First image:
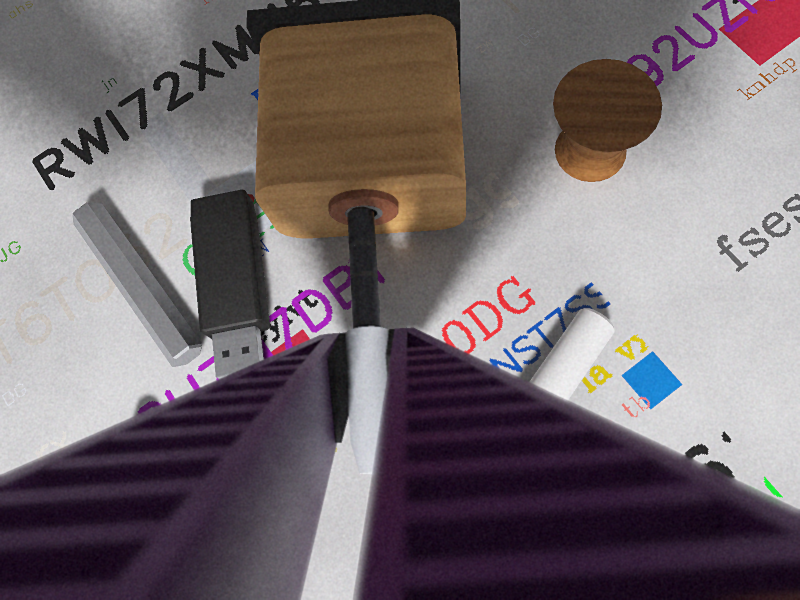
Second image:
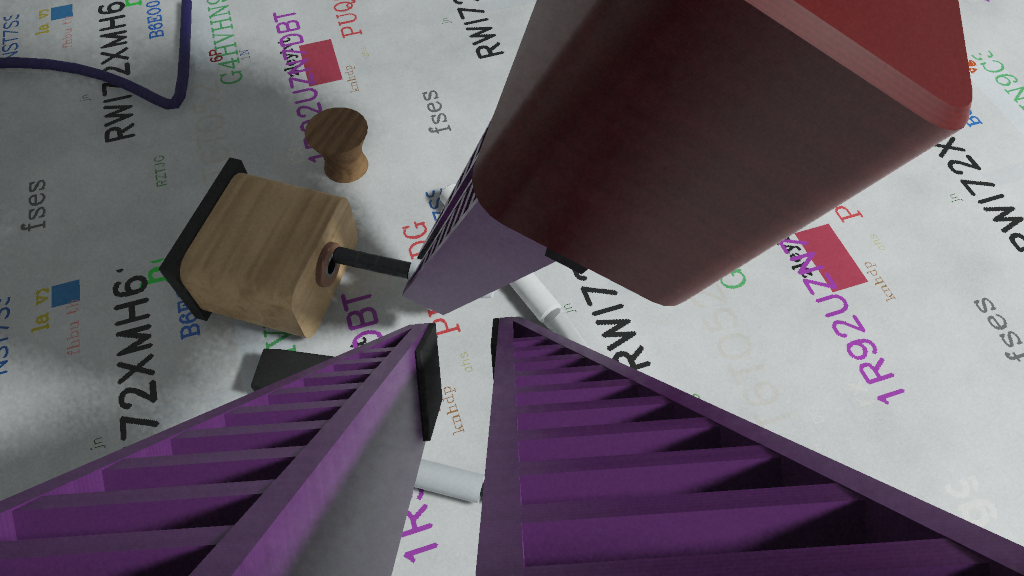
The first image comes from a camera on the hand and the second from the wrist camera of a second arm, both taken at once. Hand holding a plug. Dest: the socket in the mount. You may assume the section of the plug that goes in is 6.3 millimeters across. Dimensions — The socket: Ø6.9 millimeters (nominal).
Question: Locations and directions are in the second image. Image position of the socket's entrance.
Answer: x=331, y=265
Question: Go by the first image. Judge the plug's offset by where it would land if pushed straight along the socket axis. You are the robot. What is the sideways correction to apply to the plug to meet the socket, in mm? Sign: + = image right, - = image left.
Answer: +0.8 mm
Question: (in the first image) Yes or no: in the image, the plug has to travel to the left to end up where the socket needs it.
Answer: No
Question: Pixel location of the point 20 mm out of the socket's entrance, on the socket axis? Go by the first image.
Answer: x=365, y=288
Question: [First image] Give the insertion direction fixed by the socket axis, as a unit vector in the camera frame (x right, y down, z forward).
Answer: [-0.03, -0.96, 0.29]
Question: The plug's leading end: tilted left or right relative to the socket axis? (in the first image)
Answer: Left
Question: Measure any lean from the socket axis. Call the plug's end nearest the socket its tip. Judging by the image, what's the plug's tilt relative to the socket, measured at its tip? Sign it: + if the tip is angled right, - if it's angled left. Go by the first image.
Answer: -1.9°
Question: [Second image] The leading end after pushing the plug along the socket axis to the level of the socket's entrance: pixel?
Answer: x=327, y=252
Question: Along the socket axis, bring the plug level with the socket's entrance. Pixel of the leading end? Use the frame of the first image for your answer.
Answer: x=360, y=198
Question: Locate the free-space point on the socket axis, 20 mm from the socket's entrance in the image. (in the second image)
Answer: x=380, y=278
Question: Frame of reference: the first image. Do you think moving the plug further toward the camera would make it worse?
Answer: Yes
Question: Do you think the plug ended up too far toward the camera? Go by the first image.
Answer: Yes
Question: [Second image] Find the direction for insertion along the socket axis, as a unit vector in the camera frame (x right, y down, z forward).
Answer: [-0.96, -0.24, 0.15]
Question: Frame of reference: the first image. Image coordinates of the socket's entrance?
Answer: x=363, y=213
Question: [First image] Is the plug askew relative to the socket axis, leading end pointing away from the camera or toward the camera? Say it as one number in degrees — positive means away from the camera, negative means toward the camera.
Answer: 0.3
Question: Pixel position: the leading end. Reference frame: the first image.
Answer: x=360, y=210
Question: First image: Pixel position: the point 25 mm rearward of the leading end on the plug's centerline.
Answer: x=365, y=311
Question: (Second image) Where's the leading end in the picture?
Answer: x=335, y=254
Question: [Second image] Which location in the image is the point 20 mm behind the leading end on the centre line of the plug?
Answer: x=386, y=265
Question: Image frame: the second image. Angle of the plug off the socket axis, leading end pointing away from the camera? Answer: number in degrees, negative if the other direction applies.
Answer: -0.9
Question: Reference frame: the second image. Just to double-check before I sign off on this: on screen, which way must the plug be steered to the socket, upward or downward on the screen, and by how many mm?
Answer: Downward, 4.5 mm
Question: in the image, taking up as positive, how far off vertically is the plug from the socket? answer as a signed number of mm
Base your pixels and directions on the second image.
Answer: +4.5 mm
